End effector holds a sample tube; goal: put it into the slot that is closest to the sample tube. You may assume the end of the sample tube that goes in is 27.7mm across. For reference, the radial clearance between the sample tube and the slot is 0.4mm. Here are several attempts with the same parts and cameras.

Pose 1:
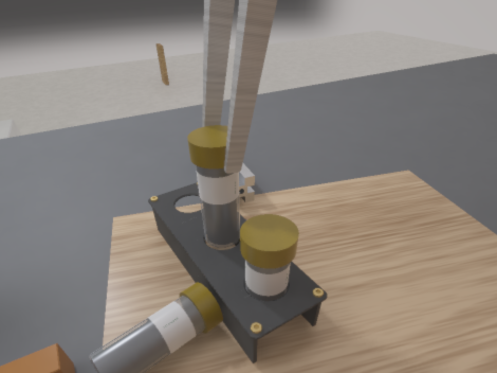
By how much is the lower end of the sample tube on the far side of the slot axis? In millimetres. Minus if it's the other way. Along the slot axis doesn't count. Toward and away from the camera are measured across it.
0
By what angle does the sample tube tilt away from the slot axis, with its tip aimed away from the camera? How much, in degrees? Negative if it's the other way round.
0
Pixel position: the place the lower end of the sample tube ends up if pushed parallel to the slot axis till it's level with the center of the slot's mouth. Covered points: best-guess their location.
(222, 236)

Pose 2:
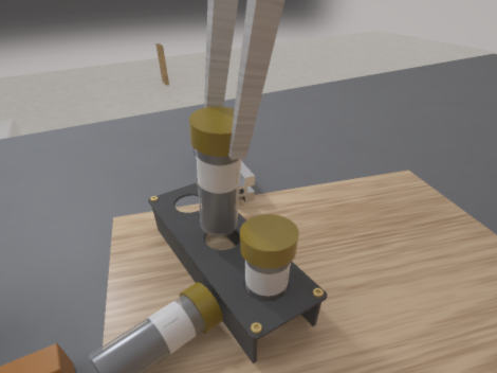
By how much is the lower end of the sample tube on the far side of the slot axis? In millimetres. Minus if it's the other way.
-1
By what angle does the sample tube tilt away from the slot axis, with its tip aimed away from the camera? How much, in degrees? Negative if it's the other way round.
+6
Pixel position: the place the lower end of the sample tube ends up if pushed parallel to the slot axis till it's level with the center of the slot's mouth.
(219, 237)

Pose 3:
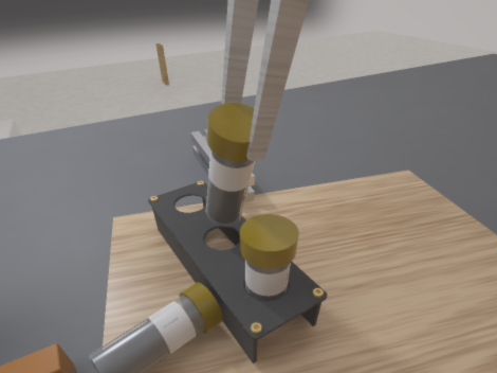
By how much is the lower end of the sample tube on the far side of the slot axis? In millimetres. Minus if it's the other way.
+9
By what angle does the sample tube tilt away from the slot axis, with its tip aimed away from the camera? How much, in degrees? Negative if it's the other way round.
+17
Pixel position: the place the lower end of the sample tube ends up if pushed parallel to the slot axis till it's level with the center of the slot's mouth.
(225, 229)

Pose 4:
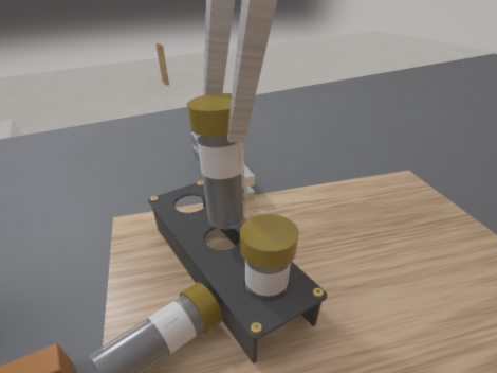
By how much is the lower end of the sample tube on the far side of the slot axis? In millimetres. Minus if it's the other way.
-4
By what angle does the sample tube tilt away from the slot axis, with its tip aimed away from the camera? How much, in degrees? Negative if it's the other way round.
-2
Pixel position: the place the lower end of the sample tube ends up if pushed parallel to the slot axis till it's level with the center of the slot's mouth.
(228, 239)

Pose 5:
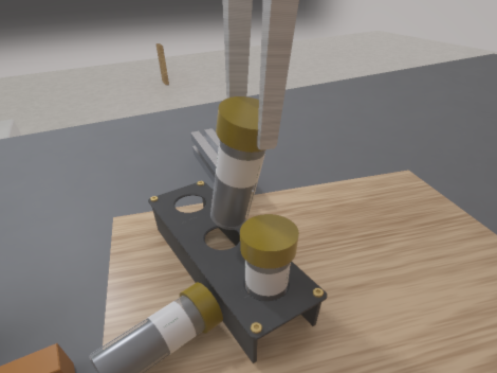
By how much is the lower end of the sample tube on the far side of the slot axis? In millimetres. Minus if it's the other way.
-1
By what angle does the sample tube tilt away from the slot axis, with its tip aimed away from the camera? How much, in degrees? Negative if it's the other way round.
+10
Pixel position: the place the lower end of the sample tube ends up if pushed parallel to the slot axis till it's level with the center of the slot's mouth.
(230, 237)

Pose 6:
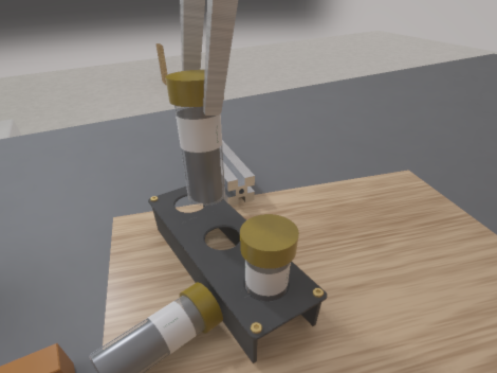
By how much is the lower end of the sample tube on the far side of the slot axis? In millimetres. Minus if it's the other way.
+12
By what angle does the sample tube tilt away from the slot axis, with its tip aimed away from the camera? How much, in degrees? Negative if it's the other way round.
-4
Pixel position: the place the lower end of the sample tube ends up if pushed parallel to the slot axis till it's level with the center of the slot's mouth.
(210, 228)

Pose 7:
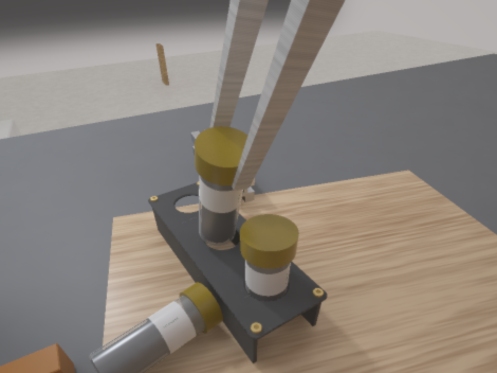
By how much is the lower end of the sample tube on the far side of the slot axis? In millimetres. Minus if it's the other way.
-1
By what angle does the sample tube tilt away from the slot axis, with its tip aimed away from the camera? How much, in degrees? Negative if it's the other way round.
+16
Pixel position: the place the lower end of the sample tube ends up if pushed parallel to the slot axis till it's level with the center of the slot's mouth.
(217, 238)
